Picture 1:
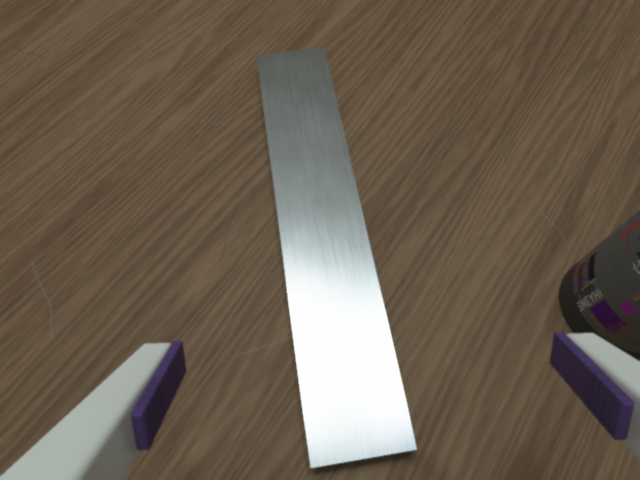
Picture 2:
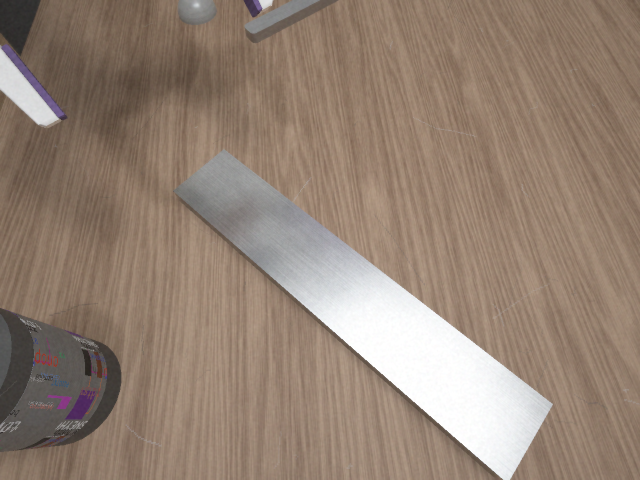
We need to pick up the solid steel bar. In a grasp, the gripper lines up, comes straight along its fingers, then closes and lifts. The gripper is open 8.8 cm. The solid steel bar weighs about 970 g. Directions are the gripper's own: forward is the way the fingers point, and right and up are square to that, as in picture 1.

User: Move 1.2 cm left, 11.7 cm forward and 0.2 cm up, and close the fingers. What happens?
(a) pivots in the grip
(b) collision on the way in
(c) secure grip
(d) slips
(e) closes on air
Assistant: e

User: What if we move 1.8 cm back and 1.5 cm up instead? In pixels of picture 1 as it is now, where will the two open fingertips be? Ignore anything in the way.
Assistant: [151, 339] and [604, 328]

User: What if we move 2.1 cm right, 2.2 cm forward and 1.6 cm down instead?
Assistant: [283, 360] and [579, 353]
